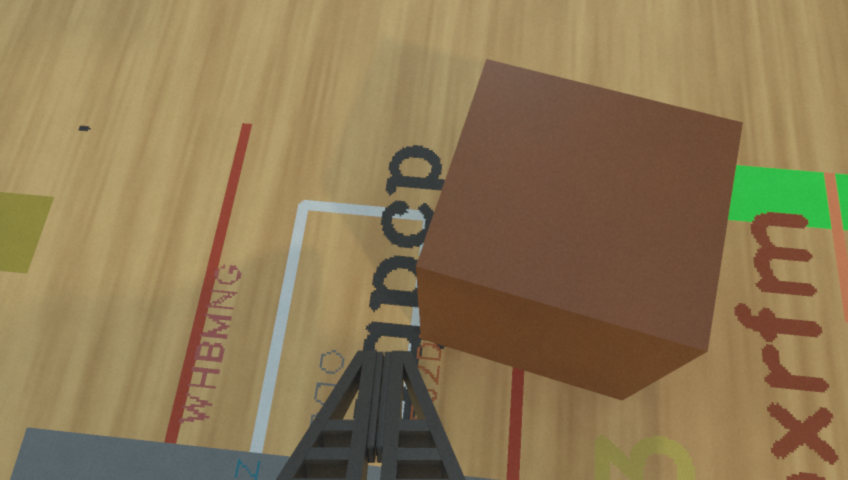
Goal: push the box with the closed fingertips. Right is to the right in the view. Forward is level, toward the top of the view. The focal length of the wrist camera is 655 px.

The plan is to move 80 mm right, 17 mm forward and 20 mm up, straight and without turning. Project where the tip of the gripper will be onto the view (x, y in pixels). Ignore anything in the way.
[806, 247]

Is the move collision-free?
Yes.
